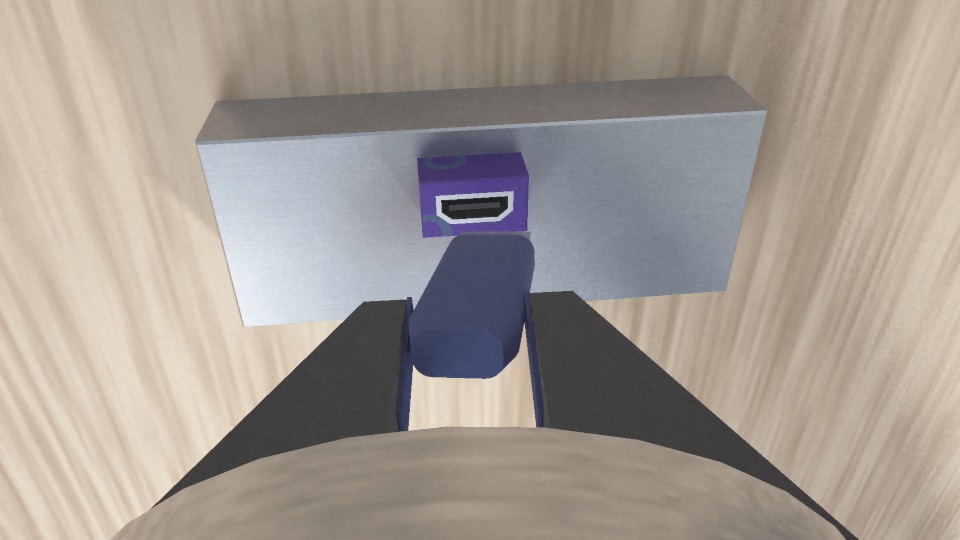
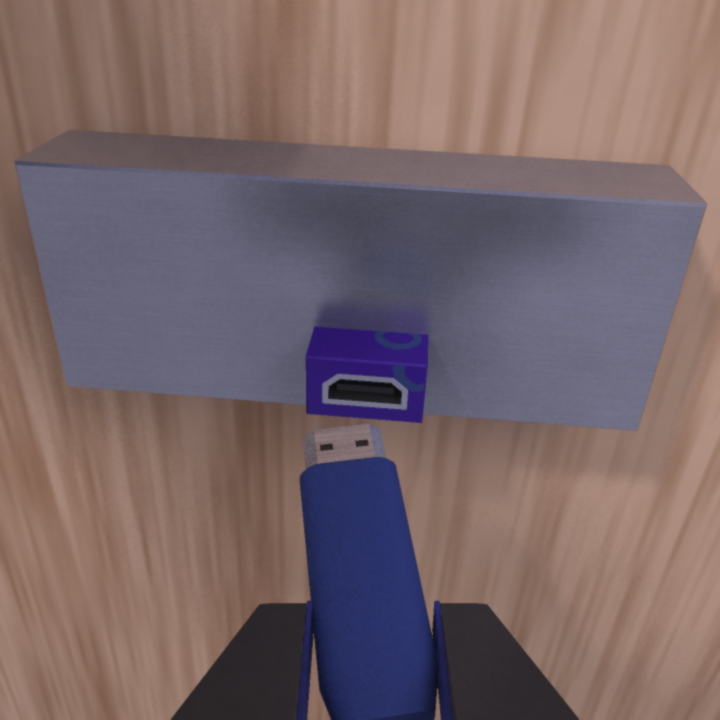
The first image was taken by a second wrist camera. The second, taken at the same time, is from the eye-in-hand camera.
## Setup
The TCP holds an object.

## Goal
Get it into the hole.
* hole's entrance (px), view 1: [474, 208]
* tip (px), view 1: [496, 241]
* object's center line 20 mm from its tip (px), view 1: [483, 278]
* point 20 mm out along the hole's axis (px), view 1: [485, 259]
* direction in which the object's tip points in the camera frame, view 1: [0.14, -0.36, 0.92]
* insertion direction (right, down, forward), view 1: [-0.10, -0.57, 0.82]
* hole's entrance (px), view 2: [365, 391]
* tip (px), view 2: [341, 433]
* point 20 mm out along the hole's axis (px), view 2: [355, 457]
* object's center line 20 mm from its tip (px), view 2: [356, 532]
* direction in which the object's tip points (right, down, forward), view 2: [-0.14, -0.71, 0.69]
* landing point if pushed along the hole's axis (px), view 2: [349, 389]
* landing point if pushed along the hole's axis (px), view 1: [488, 207]

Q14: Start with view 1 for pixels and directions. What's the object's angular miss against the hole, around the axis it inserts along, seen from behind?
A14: 2.1 degrees counterclockwise

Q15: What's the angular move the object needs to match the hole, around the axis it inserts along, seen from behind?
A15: 2.1 degrees clockwise

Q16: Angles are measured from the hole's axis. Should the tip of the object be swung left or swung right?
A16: It should be swung left.

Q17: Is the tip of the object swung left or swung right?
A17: It's swung right.

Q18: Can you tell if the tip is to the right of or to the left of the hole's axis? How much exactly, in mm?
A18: 3.0 mm right

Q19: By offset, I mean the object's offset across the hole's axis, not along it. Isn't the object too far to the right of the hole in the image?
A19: Yes

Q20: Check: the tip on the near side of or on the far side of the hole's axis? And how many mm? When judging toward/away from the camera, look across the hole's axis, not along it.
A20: 0.6 mm to the far side

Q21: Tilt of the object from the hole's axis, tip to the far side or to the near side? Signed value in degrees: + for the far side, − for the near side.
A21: 15.9

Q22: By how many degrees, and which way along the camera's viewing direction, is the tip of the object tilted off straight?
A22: 15.9° away from the camera
